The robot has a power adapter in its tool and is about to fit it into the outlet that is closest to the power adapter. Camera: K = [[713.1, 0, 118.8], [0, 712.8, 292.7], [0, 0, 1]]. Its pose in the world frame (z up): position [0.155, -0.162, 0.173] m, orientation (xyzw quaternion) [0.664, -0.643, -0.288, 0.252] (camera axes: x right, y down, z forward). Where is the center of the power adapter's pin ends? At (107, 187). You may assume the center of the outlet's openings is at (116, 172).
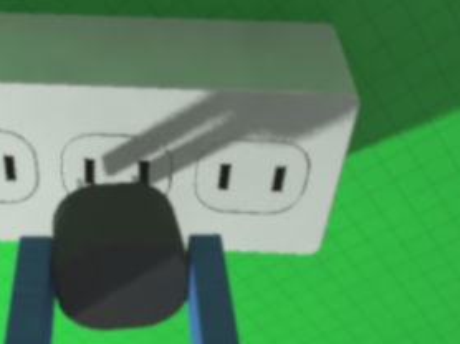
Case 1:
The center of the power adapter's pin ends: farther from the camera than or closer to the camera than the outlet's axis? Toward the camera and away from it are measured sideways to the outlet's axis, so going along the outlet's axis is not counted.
farther
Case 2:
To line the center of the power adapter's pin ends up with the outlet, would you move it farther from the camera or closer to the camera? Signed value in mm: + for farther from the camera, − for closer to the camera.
-2.7
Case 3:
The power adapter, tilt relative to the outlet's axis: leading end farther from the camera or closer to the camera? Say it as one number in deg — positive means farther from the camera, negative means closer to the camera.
7
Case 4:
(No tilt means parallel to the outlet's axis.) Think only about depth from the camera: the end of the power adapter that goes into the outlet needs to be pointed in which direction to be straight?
Toward the camera
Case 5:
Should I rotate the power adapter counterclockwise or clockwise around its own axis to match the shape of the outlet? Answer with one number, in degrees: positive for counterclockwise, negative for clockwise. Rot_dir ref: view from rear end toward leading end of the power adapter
-1
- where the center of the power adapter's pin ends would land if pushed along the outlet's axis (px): (107, 180)
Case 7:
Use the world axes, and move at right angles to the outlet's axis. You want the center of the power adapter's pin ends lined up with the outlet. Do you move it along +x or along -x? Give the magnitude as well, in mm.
2.5 mm +x
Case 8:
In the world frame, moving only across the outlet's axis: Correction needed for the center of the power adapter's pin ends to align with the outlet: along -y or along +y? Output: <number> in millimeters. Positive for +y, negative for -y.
-2.1
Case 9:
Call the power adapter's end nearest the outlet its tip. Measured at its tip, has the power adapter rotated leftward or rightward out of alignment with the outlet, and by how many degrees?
Leftward, 8°
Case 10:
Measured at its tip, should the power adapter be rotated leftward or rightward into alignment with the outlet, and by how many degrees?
Rightward, 8°
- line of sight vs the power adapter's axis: 30°
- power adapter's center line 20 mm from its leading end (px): (115, 234)
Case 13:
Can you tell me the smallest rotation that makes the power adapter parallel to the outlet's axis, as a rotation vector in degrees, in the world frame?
[-9, -6, 0]
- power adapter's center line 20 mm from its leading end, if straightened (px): (100, 243)
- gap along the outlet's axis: 2.8 mm
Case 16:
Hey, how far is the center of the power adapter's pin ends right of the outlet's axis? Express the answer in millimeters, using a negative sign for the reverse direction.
-1.8
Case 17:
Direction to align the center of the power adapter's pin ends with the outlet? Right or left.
right
